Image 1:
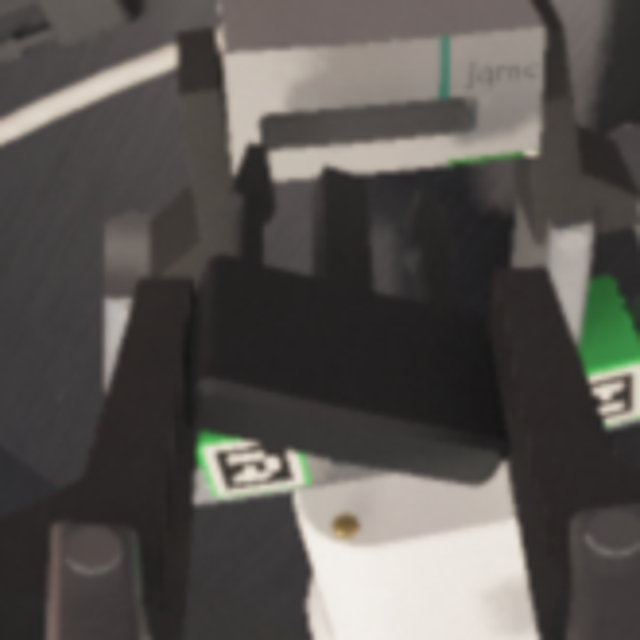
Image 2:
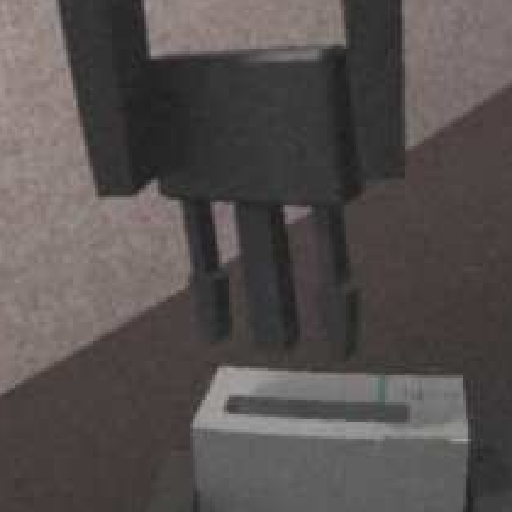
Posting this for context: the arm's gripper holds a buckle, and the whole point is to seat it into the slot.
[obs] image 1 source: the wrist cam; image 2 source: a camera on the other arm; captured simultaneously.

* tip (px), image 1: (338,181)
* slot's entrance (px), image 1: (369,124)
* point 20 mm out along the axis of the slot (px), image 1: (394,215)
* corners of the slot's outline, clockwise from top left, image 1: (257,114), (478,94), (477,132), (260,151)
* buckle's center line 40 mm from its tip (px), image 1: (348,415)
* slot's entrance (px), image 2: (316,409)
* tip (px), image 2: (278,346)
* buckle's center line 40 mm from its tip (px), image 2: (242,81)
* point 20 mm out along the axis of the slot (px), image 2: (314,292)
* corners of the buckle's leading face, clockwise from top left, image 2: (202,342), (219,330), (360,348), (346,363)
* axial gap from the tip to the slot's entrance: 11.2 mm
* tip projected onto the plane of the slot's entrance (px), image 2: (280,410)
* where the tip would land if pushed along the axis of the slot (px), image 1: (327,132)
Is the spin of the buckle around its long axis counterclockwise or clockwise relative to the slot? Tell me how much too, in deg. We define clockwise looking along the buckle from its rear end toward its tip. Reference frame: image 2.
clockwise, 20.4 degrees
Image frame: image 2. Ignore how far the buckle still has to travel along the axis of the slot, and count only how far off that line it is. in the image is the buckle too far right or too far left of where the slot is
too far left
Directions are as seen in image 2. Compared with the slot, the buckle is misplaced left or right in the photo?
Left
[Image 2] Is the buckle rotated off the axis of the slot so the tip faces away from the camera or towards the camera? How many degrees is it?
towards, 0.7 degrees
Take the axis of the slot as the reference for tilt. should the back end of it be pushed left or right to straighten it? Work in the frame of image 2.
right
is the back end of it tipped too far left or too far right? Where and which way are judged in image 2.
left
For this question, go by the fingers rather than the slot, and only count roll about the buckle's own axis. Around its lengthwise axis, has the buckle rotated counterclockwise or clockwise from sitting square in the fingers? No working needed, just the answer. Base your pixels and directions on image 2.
clockwise
